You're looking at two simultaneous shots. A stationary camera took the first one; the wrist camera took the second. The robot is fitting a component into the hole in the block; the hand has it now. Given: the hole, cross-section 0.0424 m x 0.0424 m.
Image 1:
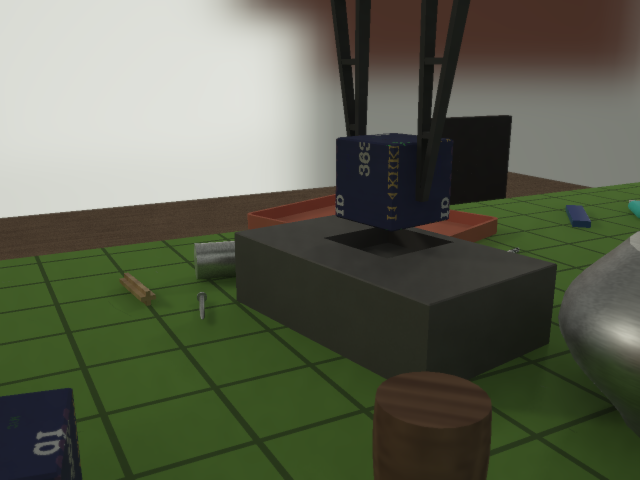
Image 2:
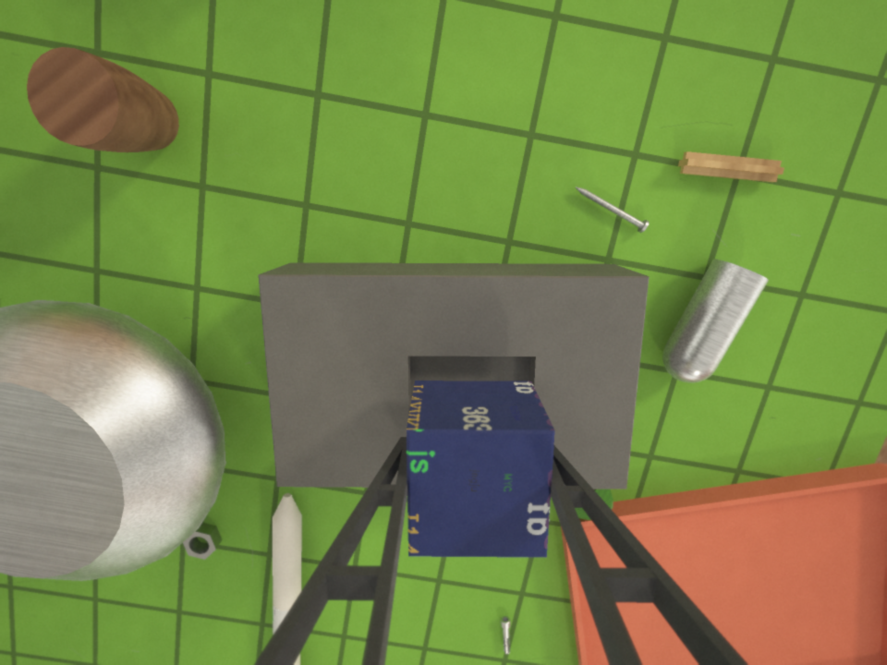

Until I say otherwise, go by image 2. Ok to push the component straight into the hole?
Yes. It's lined up and straight, so guide it straight in.
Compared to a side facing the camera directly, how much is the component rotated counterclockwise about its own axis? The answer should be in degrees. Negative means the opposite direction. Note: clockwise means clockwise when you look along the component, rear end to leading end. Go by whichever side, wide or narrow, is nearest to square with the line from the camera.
-7
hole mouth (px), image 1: (388, 240)
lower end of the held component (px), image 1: (391, 218)
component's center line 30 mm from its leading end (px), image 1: (393, 153)
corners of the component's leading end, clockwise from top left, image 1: (337, 217), (391, 207), (446, 220), (391, 231)
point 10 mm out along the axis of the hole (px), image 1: (388, 218)
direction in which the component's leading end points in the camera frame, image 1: [0.00, 0.97, 0.26]
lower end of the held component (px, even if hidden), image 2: (472, 433)
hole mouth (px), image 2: (470, 415)
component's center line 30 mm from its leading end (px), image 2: (477, 483)
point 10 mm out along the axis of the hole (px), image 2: (472, 428)
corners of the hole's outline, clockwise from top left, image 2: (408, 355), (535, 356), (529, 471), (409, 470)
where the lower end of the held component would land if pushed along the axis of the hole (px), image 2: (470, 420)
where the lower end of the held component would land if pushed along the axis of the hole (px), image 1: (390, 239)
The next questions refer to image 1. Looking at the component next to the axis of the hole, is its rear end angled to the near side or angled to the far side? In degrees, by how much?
0 degrees
